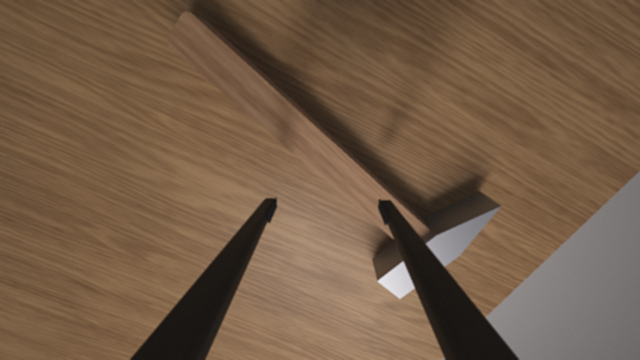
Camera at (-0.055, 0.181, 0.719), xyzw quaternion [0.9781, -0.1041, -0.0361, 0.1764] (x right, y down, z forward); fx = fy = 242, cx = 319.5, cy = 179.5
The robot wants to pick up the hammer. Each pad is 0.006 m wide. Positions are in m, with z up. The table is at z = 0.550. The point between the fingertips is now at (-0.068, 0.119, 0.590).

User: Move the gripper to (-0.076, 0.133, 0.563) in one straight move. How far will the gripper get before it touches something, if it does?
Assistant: About 0.025 m

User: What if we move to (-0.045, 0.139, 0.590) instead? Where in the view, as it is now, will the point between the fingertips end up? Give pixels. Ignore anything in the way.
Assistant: (361, 163)

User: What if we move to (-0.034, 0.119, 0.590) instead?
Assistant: (385, 191)

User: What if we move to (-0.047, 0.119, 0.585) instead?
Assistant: (362, 192)

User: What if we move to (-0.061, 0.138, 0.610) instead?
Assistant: (333, 183)

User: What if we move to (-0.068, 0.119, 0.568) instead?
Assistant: (327, 188)
